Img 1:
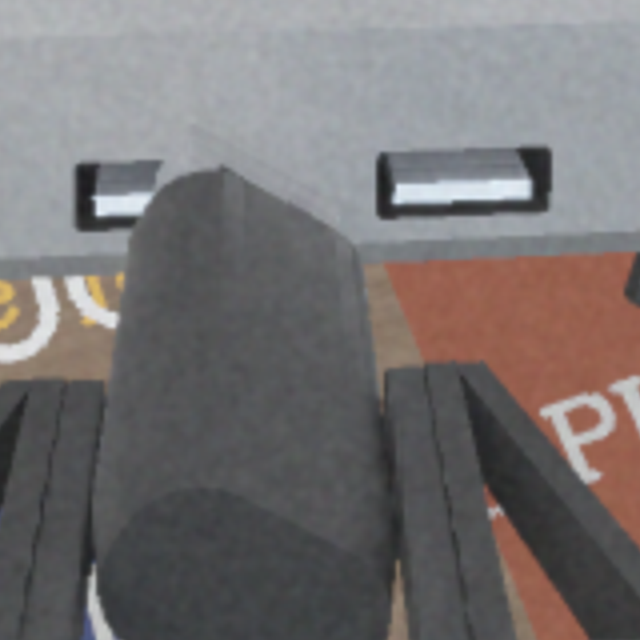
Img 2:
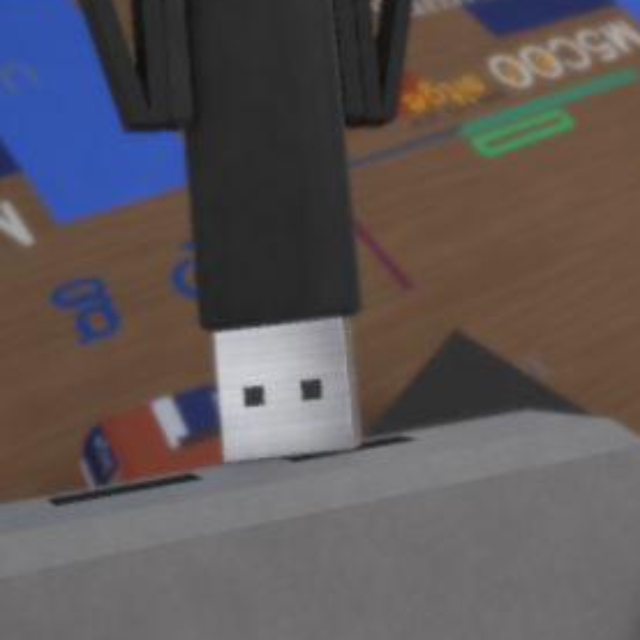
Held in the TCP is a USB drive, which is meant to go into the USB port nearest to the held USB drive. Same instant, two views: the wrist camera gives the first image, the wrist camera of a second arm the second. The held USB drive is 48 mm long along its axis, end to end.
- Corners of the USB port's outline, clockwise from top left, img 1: [73, 163], [257, 156], [257, 224], [73, 232]
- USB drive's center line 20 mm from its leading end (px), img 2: [274, 237]
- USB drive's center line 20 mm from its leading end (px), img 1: [247, 321]

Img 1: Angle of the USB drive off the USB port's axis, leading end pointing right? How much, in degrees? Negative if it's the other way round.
1.5

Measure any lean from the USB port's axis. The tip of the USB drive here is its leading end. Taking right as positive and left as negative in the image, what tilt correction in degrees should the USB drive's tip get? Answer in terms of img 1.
-1.5°

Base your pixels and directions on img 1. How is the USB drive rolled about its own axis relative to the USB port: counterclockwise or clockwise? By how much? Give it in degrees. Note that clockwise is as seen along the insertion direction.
31.6° clockwise

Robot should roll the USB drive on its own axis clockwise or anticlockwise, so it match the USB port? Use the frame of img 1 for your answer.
anticlockwise
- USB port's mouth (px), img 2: [349, 448]

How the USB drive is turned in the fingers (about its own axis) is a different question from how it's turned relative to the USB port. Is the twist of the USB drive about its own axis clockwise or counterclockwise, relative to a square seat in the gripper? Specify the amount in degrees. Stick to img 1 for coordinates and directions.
31.6° clockwise
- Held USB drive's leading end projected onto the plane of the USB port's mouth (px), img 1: [247, 187]
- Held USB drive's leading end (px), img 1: [247, 188]

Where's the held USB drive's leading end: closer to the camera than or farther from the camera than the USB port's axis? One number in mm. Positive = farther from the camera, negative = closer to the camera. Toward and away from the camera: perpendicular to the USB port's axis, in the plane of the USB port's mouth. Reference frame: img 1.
-0.2

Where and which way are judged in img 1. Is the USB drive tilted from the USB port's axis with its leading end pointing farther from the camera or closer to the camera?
Closer
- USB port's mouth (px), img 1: [166, 194]
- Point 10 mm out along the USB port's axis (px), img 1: [163, 247]
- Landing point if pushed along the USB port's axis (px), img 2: [294, 458]
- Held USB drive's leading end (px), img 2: [294, 455]
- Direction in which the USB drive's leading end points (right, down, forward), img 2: [0.11, 0.98, -0.16]
